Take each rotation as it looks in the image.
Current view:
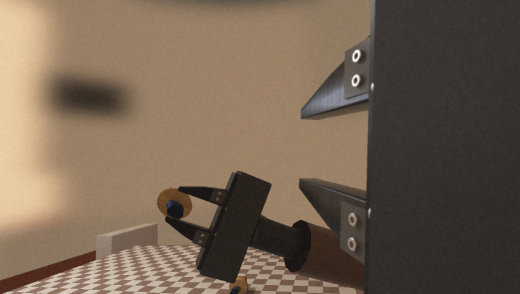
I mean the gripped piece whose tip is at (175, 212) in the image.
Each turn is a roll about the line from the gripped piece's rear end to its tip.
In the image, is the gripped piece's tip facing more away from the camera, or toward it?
Toward
